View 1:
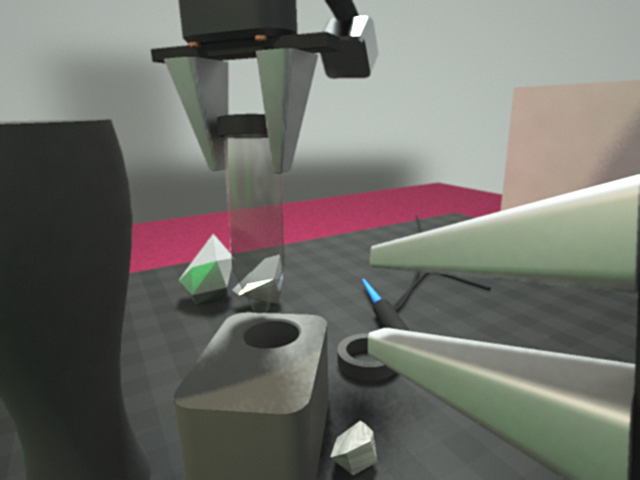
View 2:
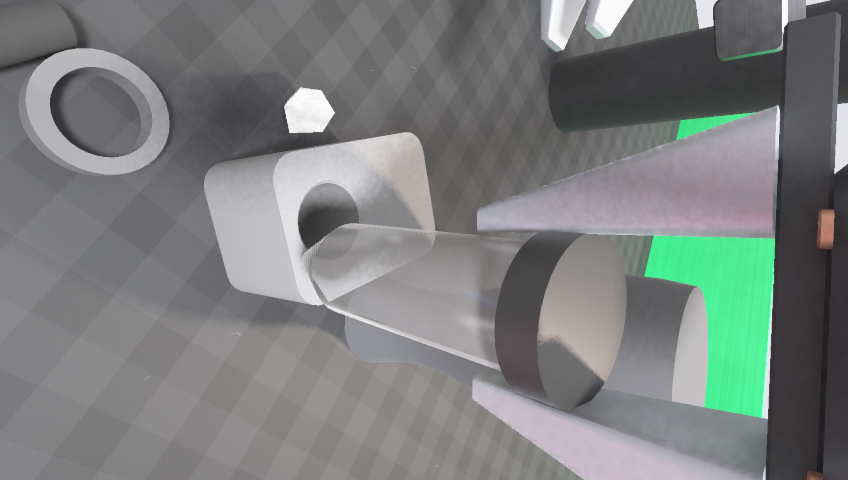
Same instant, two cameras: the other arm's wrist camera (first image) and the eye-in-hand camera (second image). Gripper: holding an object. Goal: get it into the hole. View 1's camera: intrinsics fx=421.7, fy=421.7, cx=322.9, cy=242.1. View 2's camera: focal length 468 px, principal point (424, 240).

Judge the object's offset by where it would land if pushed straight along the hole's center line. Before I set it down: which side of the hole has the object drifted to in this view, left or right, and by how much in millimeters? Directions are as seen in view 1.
Left, 5 millimeters

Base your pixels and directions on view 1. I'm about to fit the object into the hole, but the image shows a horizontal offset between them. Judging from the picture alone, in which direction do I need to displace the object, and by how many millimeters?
Right, 5 mm.

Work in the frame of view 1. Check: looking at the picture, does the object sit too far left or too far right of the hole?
Too far left

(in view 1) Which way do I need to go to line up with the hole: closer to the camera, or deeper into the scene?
Closer to the camera.

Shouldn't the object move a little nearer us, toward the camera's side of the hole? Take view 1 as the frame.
Yes

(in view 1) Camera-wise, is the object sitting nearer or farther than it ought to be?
farther

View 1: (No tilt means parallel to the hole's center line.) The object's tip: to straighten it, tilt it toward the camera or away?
Away, by 8°.
